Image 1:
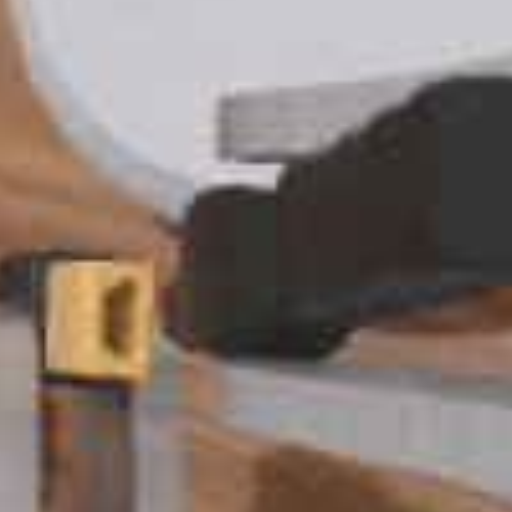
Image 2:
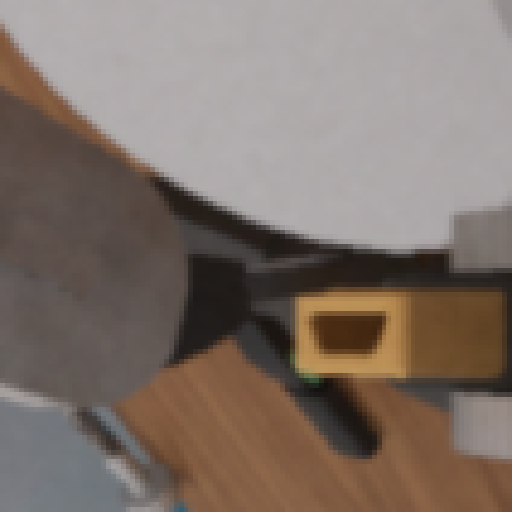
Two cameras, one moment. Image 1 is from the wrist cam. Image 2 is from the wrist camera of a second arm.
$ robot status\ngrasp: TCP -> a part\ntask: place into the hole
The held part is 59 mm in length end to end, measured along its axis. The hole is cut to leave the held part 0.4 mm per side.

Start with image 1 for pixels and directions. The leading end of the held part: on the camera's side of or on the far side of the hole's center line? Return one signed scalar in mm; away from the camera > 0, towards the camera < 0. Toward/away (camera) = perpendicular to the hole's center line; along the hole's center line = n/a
4.8
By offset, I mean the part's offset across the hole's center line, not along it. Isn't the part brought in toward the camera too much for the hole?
No
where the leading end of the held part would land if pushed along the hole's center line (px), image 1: [171, 310]
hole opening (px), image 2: [345, 332]
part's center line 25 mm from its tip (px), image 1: [268, 270]
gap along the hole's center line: 0.6 mm
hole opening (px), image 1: [121, 319]
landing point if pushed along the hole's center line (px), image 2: [333, 272]
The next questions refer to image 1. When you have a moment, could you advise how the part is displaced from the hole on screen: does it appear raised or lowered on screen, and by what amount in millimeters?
Raised, 0.9 mm
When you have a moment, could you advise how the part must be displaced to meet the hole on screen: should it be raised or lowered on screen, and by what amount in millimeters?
Lowered, 0.9 mm
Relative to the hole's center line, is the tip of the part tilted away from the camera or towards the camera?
away
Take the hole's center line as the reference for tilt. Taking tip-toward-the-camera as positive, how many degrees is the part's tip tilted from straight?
-8.9 degrees
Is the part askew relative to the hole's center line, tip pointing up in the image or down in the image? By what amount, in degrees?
7.0° down
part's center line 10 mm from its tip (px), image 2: [216, 292]
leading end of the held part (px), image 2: [327, 272]
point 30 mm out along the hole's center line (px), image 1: [293, 321]
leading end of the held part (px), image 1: [174, 310]
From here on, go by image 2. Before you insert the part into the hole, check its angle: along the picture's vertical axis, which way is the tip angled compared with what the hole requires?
Up
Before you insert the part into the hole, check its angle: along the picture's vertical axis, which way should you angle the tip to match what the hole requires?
Down
